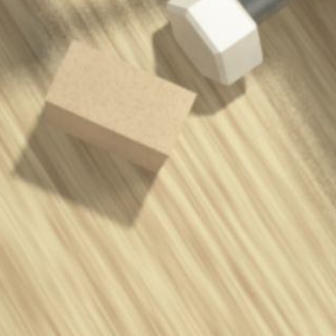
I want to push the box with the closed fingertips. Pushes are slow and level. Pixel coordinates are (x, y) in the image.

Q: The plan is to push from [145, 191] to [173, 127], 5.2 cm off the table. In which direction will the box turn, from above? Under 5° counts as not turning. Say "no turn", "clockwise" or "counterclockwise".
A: counterclockwise
